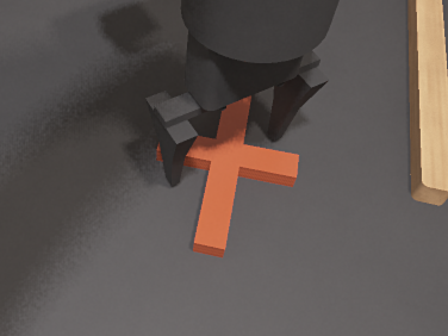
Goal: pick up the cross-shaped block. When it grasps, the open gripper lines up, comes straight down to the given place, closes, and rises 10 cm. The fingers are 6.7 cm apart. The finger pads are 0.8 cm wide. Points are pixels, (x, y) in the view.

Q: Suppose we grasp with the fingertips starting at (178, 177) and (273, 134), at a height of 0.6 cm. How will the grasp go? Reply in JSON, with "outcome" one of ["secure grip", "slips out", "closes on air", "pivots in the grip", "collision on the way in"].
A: {"outcome": "secure grip"}
